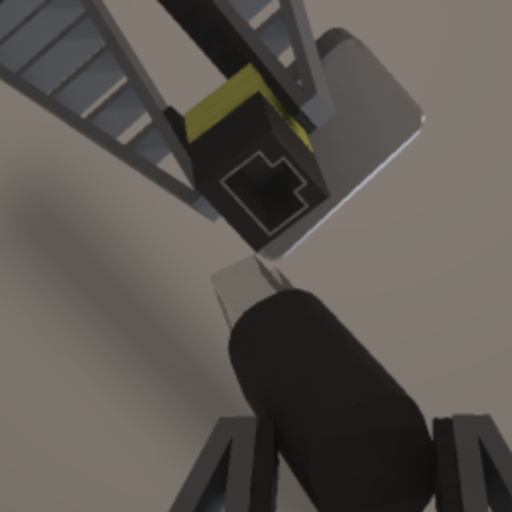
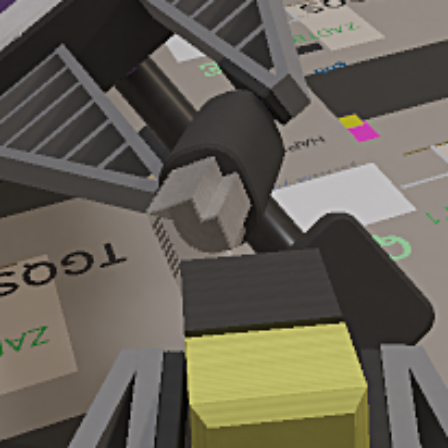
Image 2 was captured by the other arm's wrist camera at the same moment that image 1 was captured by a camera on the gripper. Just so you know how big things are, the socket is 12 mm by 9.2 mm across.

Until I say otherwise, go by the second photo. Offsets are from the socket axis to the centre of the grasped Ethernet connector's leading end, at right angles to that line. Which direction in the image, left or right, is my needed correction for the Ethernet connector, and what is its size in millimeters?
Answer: Right, 6.6 mm
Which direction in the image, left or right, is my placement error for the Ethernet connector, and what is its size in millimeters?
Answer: Left, 6.6 mm
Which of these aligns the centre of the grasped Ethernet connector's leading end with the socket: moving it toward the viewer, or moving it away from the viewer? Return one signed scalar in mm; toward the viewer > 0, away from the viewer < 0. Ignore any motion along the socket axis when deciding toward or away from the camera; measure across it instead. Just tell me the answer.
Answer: 0.5
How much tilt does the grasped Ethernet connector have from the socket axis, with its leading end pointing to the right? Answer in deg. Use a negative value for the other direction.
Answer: -14
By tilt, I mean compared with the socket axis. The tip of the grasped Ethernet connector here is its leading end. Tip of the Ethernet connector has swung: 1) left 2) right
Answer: 1
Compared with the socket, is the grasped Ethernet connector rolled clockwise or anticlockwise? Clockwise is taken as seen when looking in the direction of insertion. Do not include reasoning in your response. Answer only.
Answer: clockwise
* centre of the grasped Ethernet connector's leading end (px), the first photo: x=244, y=300
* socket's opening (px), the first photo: x=264, y=193
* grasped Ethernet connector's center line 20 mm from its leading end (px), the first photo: x=299, y=370
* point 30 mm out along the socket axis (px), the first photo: x=295, y=303
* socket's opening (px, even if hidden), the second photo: x=252, y=320
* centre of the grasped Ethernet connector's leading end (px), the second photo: x=185, y=246
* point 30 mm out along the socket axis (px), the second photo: x=232, y=215
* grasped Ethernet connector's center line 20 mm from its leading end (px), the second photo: x=215, y=186
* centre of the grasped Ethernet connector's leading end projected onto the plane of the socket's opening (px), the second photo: x=193, y=335
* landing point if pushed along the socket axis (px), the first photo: x=227, y=214
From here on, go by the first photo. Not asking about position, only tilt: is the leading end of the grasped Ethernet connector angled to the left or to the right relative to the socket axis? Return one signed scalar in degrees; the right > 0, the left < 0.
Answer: -13
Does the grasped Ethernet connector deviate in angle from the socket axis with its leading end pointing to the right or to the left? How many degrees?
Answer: 13° left
